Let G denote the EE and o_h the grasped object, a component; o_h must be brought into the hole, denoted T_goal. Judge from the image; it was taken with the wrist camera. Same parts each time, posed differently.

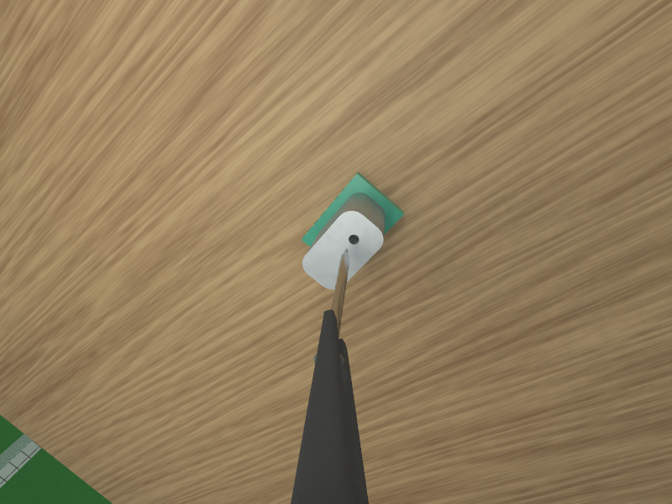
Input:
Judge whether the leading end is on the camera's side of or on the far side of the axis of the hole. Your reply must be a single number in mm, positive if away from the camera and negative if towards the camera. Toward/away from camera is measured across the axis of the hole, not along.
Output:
3.0
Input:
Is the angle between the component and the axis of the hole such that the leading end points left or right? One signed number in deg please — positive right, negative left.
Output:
-6
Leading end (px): (346, 249)
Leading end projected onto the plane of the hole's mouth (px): (348, 242)

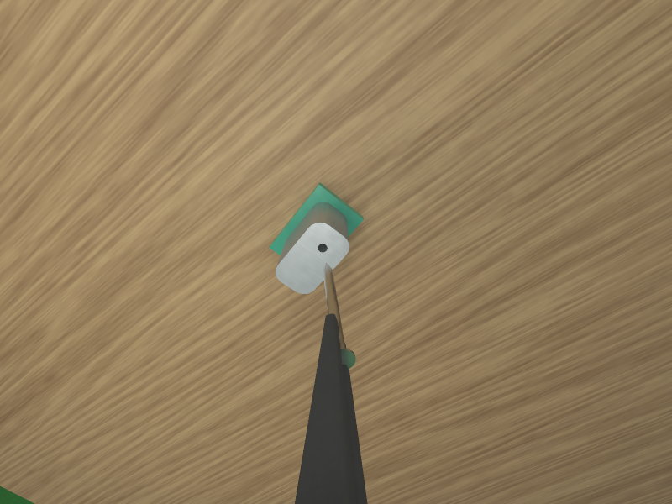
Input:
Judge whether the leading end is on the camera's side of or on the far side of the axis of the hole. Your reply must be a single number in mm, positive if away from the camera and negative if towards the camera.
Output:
-1.3
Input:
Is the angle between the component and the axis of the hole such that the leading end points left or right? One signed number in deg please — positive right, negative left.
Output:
-6
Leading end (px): (326, 263)
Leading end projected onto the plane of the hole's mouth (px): (327, 246)

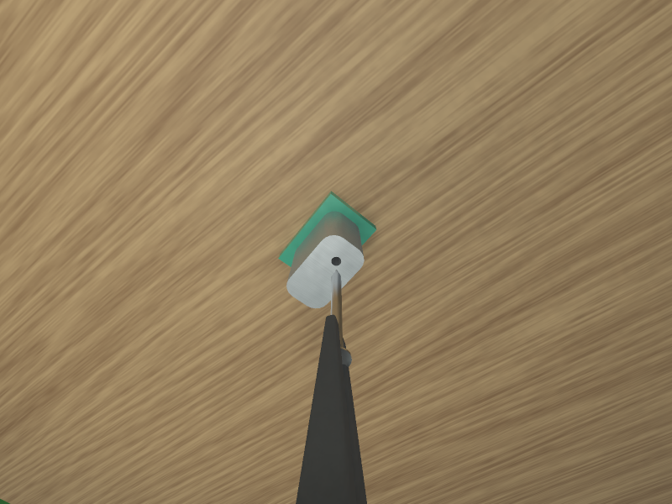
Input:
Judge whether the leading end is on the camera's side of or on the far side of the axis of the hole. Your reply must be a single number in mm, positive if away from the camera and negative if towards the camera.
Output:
0.2
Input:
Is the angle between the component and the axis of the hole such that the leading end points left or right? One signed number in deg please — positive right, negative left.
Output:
0
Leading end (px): (336, 270)
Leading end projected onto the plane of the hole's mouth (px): (336, 261)

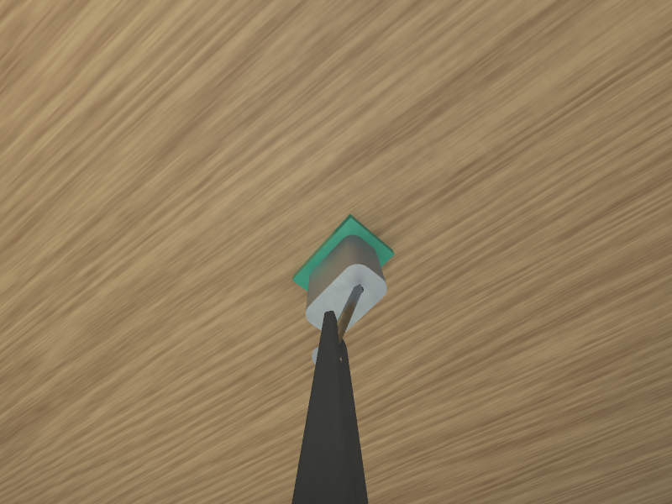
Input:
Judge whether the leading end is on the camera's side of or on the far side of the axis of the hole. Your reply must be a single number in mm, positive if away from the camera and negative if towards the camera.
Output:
-4.6
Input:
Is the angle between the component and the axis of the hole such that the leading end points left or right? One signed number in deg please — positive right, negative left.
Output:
14
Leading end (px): (360, 284)
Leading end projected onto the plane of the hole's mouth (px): (360, 283)

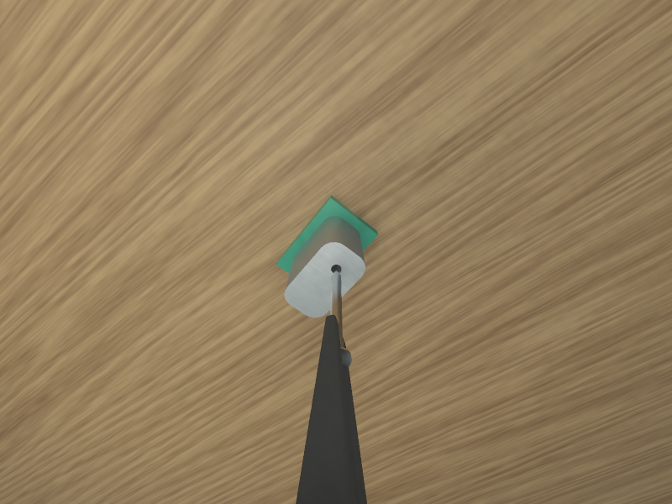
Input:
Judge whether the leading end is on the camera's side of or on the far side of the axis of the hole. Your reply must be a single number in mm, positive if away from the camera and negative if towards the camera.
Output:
0.0
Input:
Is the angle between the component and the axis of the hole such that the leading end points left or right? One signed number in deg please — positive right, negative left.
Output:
0
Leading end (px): (336, 270)
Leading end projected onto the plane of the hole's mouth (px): (336, 269)
